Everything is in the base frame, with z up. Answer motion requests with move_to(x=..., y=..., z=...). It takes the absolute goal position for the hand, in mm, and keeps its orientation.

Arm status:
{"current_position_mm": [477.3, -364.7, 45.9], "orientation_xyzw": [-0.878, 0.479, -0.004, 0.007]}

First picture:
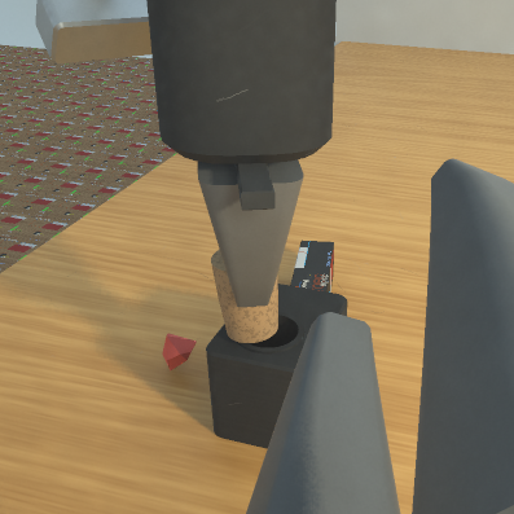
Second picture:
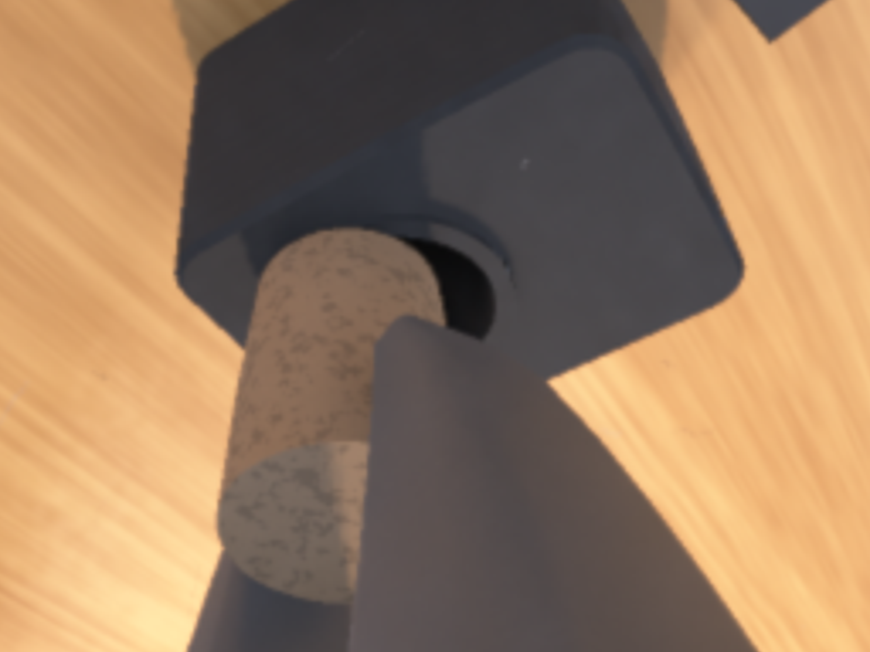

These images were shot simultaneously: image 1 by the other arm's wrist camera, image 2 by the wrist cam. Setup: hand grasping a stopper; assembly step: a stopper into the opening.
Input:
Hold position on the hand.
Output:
move_to(x=477.3, y=-364.7, z=45.9)
